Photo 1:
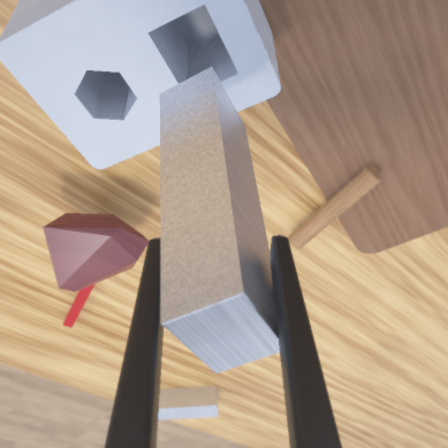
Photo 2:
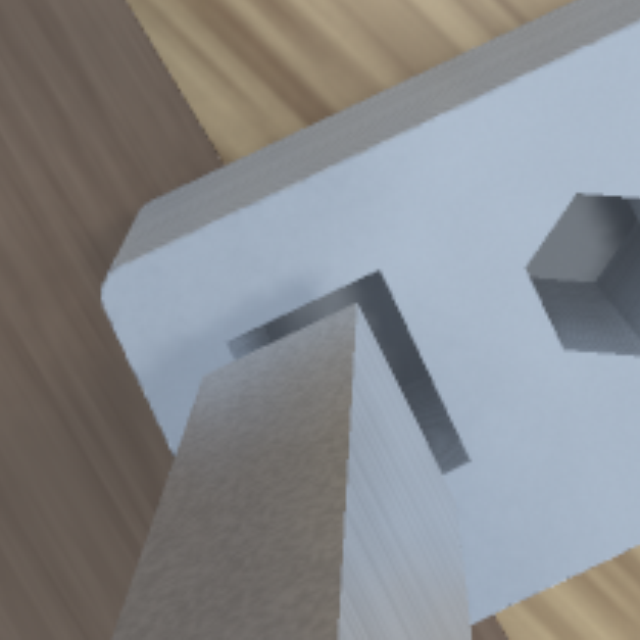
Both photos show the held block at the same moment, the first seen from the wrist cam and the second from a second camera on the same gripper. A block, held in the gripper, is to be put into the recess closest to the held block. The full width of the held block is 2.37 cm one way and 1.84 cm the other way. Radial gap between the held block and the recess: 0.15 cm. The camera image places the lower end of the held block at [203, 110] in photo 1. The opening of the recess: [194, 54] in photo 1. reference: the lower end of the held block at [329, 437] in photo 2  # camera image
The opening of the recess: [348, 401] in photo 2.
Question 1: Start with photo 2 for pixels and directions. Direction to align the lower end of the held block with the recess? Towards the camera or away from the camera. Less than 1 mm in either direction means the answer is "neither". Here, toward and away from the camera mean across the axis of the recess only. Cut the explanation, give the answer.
away

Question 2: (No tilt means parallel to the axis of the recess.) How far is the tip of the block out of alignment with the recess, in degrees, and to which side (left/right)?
4 degrees, right

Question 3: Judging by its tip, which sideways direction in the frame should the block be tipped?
Left

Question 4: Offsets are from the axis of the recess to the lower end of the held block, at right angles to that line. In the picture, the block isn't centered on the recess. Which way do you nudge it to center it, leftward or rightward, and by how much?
Rightward, 2.5 mm

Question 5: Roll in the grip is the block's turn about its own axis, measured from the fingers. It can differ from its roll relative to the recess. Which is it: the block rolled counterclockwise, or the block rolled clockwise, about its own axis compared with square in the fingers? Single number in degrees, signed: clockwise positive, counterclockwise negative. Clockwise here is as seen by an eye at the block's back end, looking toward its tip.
-26
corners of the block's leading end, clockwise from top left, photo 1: [159, 93], [211, 65], [245, 125], [196, 148]
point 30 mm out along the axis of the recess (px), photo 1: [193, 103]
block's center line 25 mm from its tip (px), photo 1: [209, 157]
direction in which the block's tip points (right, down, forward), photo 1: [-0.10, -0.76, 0.65]
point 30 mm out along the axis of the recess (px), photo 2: [359, 501]
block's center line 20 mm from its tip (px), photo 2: [321, 523]
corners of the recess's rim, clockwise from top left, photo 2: [225, 342], [379, 269], [470, 461], [316, 534]
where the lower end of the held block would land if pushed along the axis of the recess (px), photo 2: [324, 360]
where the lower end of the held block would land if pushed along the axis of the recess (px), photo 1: [204, 68]

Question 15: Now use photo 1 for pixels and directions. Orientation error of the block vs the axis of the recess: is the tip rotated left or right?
left

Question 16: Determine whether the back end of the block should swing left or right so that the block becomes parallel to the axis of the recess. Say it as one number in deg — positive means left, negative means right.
3
